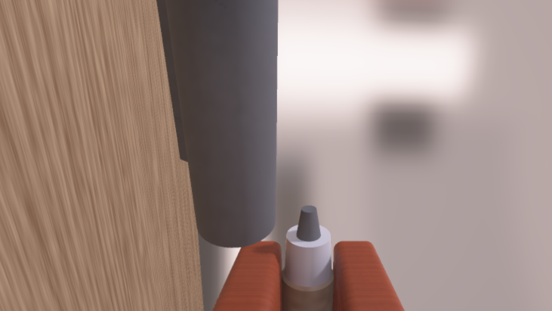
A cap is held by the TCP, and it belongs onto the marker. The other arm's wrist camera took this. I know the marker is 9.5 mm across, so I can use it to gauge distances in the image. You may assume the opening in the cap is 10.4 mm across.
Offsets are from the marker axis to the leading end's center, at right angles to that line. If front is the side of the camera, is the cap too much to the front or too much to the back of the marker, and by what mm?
Too much to the front, 6.0 mm.

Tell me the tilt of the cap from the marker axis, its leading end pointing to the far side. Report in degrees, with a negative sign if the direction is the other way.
11.0

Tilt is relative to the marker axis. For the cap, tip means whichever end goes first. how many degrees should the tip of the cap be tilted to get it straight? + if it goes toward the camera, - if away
+11.0°

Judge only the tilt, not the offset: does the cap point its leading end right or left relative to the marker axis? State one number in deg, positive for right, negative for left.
-1.4
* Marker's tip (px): [308, 208]
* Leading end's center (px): [236, 221]
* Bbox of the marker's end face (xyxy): [301, 205, 316, 212]
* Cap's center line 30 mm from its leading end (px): [225, 36]
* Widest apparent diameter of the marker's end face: 15 px
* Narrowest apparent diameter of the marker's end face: 7 px
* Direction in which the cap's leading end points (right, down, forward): [-0.05, 0.84, 0.54]
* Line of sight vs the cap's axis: 49.4°
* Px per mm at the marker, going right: 5.3
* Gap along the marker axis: 1.3 mm
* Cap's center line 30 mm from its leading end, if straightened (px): [224, 30]
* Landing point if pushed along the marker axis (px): [237, 228]
